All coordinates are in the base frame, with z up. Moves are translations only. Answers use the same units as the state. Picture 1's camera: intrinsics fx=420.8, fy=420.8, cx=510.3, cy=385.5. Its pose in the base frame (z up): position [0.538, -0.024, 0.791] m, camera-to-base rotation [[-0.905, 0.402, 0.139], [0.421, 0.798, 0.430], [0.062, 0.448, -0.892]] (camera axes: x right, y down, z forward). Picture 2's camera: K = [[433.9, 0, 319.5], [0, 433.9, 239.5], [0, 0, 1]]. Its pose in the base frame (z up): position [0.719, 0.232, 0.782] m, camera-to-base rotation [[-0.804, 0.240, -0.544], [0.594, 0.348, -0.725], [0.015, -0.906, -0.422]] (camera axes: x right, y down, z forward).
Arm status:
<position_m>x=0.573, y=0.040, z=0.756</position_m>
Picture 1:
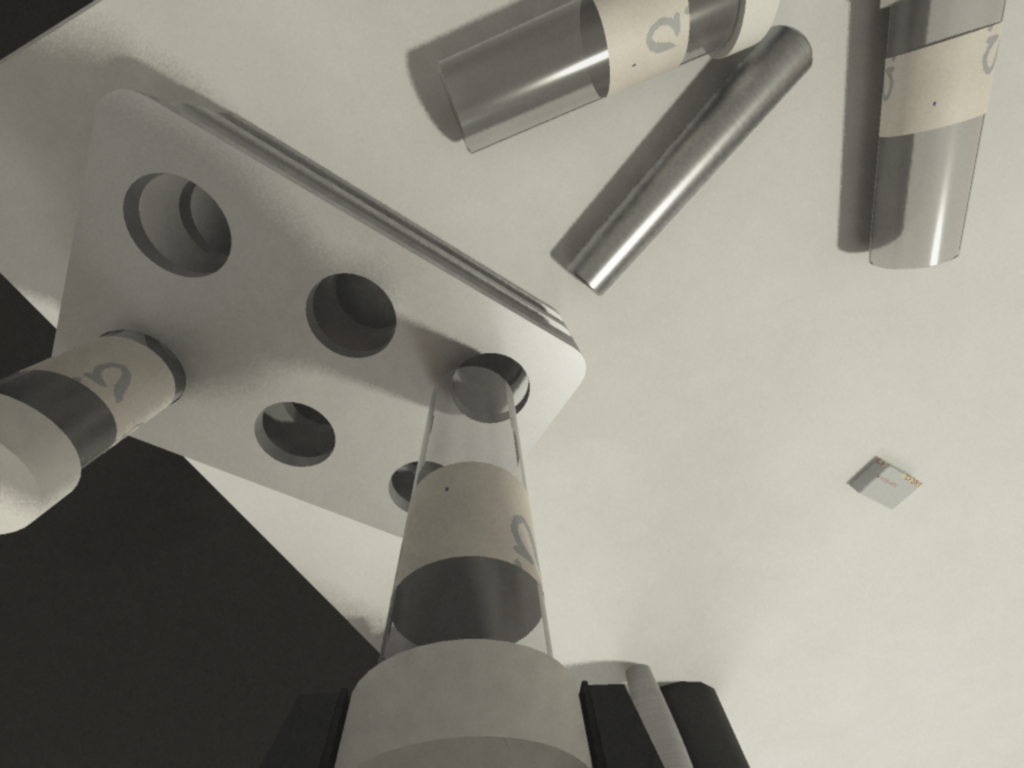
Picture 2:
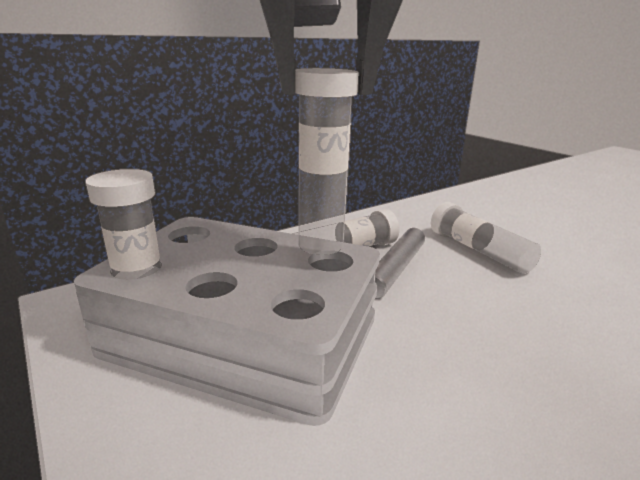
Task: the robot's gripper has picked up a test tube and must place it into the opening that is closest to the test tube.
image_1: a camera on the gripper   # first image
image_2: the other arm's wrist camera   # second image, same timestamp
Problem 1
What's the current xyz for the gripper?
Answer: x=0.573, y=0.040, z=0.756
